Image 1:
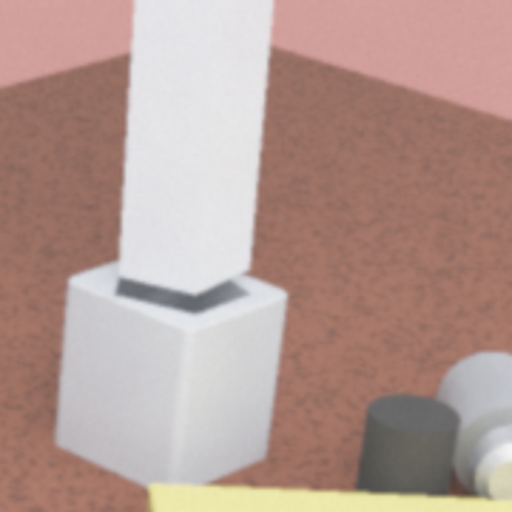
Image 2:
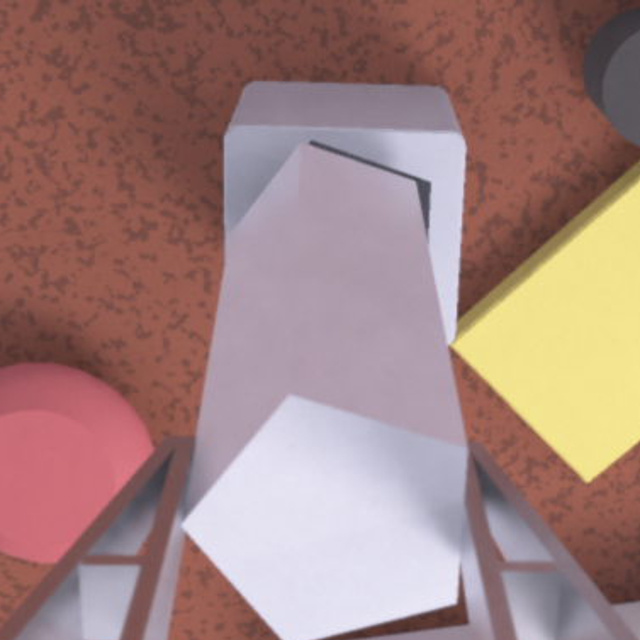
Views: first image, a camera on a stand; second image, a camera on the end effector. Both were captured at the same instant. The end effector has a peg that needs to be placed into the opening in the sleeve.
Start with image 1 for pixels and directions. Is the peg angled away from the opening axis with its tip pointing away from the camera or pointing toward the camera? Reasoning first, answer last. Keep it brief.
If it were straight, the peg would be seen about 69° from end-on
It's seen about 65° from end-on
Its tail end leans 69 - 65 = 4° toward the camera, so its tip points away from the camera
=> away
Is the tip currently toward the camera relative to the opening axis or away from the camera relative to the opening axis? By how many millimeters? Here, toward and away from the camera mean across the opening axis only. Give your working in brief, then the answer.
Image 1: tip at [179, 263], opening at [178, 286]
Image 2: tip at [331, 236], opening at [342, 240]
Let g be the gap along the axis, d the offset away from image 1's camera, and s the offset to the right in image 1
s ≈ -0.2 mm
In image 1 it looks 4.9 mm out along the axis: 0.93 g + 0.37 d = 4.9
In image 2 it looks -0.6 mm out along the axis: 0.27 g - 0.76 d - 0.59 s = -0.6
Solving: g = 4.3 mm, d = 2.5 mm
=> away, 2.5 mm
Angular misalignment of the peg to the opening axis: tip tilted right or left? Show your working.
Tip at [179, 263]
50 mm back along its center line: [195, 44]
If it were straight, that would be at [203, 39]
The difference has a component of 7.5 px left
At about 4.77 px/mm, that's 7.5 / 4.77 = 1.6 mm
Its tail end leans asin(1.6 / 50) = 2° that way, so its tip points right
=> right
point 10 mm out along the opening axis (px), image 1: [182, 243]
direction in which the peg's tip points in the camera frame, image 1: [-0.03, 0.82, 0.57]
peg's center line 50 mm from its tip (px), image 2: [334, 381]
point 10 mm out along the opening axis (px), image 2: [342, 259]
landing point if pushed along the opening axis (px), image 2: [331, 229]
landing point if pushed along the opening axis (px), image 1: [177, 281]
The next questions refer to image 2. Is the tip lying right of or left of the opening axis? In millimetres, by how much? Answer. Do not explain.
left, 1.8 mm
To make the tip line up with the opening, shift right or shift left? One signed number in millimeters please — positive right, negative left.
1.8
